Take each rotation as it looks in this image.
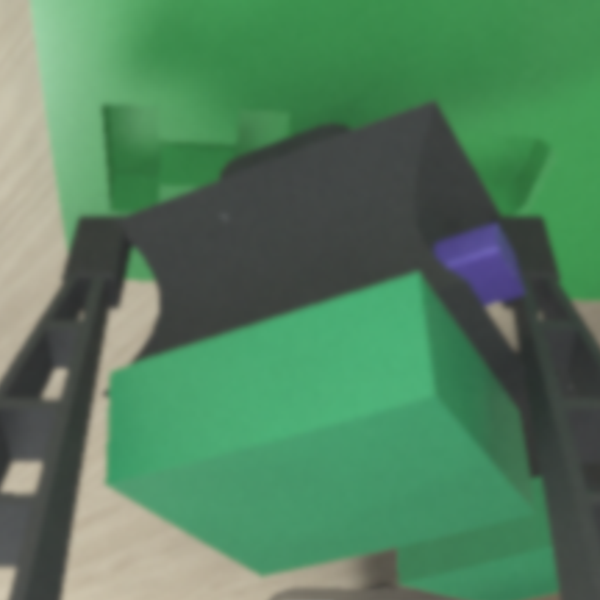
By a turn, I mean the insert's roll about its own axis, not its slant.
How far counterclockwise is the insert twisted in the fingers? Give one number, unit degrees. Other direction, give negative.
26
